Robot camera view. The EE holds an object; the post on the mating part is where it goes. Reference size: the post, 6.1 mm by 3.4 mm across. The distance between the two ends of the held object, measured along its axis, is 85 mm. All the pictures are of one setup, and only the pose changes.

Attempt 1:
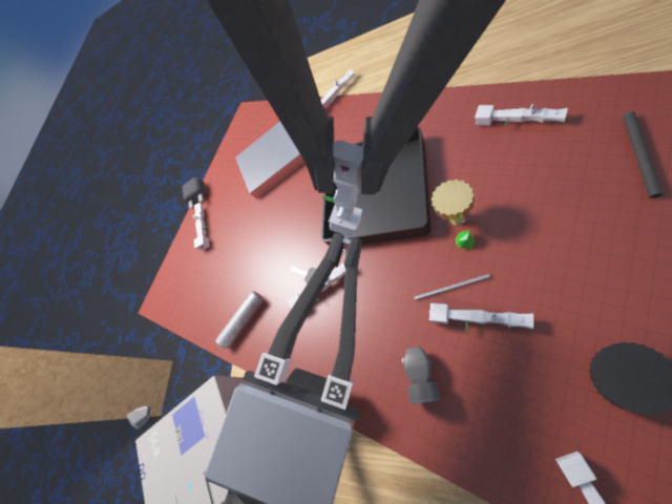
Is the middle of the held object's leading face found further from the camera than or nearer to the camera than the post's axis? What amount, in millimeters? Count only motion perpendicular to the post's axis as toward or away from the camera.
1.2 mm nearer
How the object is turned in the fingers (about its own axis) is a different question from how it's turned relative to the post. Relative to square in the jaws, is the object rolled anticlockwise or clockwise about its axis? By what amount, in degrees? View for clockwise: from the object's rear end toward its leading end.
17° clockwise
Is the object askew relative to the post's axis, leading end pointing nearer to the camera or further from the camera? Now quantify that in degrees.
2° further
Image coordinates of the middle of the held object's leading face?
(345, 223)
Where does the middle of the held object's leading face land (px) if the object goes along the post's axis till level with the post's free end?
(348, 241)
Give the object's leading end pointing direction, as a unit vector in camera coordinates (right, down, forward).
[0.02, 0.25, 0.97]

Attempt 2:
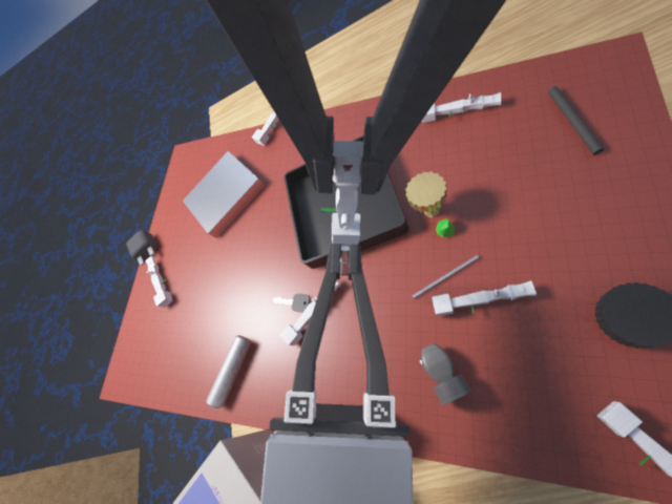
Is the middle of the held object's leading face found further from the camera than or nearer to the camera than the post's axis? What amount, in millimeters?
0.0 mm
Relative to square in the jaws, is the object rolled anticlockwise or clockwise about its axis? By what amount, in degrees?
0°
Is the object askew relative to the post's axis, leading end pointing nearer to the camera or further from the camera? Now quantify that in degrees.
0°
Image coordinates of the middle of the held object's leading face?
(345, 233)
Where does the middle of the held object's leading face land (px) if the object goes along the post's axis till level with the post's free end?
(345, 248)
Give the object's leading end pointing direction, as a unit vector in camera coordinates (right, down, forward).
[0.02, 0.34, 0.94]

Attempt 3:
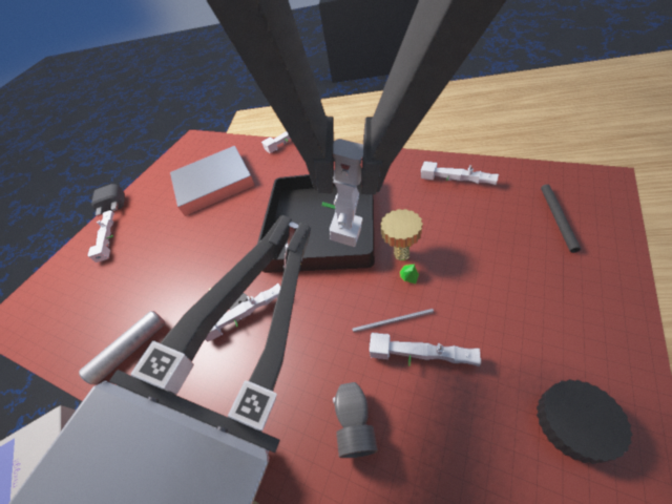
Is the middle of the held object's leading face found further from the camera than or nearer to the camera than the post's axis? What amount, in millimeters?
1.5 mm nearer
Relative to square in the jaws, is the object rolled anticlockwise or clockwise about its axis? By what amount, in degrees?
16° clockwise
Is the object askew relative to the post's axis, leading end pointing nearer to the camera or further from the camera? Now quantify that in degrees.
13° further
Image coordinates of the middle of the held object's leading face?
(345, 233)
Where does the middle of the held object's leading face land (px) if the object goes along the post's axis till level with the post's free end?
(343, 238)
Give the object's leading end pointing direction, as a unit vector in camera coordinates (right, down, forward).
[0.02, 0.34, 0.94]
